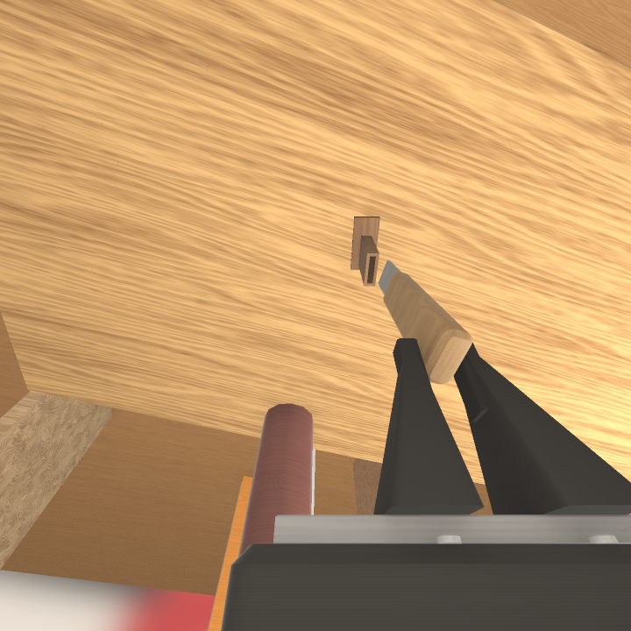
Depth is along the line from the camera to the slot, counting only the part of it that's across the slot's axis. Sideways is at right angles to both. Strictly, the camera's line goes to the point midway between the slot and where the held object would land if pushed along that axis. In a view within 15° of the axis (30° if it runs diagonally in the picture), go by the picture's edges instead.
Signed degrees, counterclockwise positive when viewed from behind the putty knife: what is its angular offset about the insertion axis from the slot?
-16.5

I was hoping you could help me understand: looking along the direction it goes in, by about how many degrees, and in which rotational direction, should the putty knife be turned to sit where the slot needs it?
16.5° counterclockwise

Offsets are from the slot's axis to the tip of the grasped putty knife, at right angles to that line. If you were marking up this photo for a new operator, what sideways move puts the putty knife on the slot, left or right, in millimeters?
Left, 8.2 mm

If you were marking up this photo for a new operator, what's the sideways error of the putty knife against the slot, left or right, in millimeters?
Right, 8.2 mm

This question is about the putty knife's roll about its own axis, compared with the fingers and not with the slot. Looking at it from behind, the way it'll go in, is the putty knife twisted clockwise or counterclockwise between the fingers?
clockwise

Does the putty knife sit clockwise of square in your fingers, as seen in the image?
Yes

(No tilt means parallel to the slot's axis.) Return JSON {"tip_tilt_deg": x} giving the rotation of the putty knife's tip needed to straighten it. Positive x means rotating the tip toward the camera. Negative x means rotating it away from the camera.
{"tip_tilt_deg": 11.0}

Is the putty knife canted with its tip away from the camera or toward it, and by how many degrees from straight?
Tip away from the camera, 11.0°

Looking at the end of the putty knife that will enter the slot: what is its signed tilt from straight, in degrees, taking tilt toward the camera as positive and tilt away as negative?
-11.0°

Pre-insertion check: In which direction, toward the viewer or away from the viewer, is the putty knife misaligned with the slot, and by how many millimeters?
Away from the viewer, 3.9 mm

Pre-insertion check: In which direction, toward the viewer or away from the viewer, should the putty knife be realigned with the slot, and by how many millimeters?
Toward the viewer, 3.9 mm

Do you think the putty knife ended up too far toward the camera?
No
